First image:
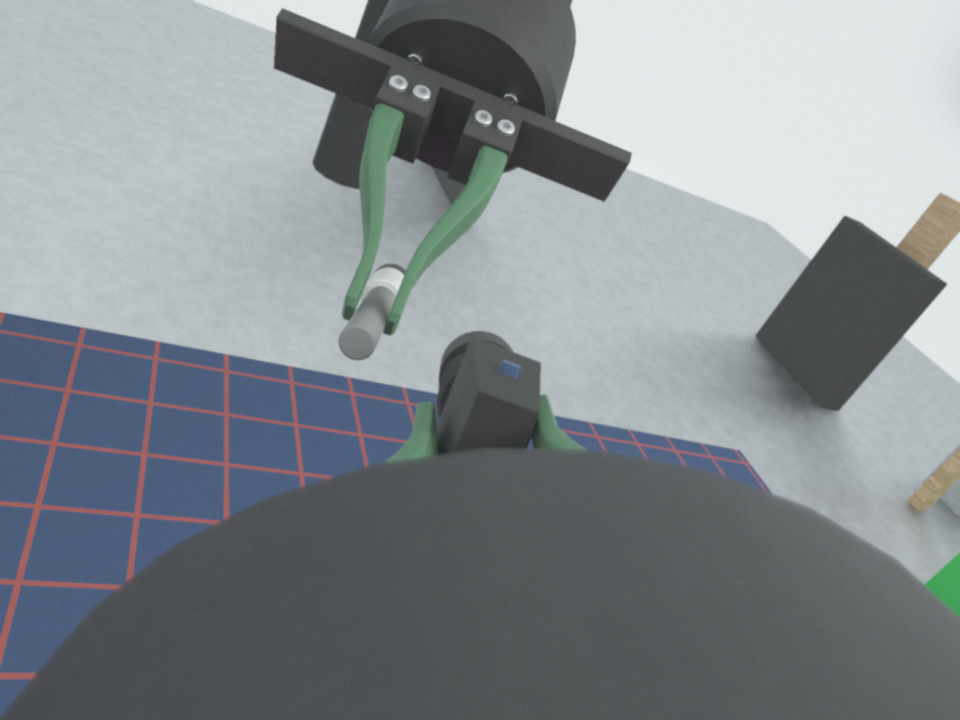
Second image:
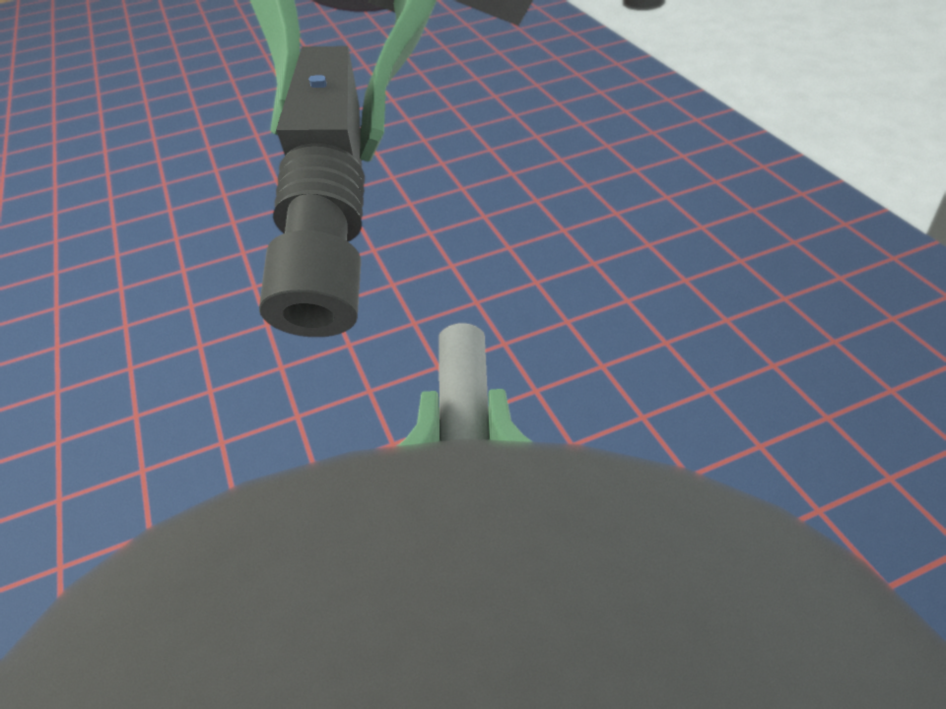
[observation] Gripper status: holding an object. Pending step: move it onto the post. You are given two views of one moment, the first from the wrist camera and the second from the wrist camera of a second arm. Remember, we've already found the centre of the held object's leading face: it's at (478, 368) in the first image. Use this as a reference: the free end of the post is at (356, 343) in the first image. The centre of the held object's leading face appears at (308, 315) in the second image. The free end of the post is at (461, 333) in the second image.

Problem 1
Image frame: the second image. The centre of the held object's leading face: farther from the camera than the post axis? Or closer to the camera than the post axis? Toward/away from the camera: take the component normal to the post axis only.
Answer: Closer

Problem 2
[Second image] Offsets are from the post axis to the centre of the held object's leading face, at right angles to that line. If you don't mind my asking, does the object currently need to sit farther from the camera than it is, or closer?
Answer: farther

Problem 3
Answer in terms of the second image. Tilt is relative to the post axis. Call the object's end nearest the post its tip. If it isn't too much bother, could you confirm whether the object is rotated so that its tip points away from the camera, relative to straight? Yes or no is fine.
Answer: Yes

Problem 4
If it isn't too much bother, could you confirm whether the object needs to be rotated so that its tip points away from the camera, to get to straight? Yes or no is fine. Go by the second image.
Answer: No

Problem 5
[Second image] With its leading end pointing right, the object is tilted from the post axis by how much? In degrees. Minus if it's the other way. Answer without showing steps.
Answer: -1

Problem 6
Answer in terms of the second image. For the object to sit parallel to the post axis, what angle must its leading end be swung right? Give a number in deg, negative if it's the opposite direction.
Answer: 1

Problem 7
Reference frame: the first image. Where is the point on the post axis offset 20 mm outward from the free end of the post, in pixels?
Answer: (344, 365)

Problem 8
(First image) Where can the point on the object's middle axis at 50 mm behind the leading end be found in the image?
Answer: (485, 423)

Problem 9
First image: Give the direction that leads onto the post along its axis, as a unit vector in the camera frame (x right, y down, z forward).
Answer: [-0.02, -0.27, 0.96]

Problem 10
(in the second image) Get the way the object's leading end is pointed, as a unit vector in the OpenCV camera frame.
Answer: [0.01, 0.90, -0.44]

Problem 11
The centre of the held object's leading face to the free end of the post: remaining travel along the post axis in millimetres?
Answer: 2 mm

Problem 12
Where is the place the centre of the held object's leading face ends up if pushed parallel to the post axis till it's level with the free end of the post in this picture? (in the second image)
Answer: (307, 324)

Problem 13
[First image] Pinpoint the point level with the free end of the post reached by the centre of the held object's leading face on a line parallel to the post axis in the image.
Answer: (478, 366)

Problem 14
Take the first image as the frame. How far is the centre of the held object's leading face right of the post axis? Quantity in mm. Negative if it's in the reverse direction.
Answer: 32

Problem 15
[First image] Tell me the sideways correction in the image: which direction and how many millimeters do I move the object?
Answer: Left, 32 mm
